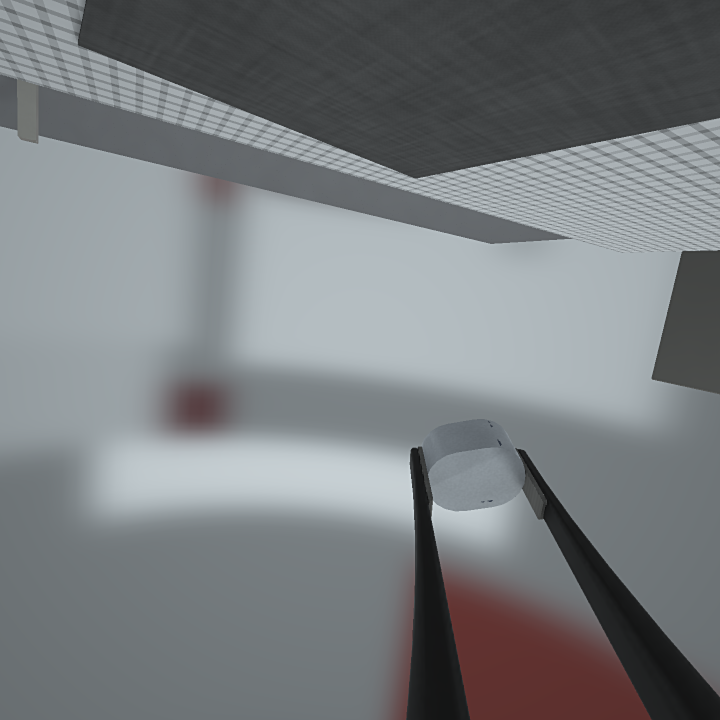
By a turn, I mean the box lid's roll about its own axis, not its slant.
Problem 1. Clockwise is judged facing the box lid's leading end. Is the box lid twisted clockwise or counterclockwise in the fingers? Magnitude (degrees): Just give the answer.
12 degrees clockwise
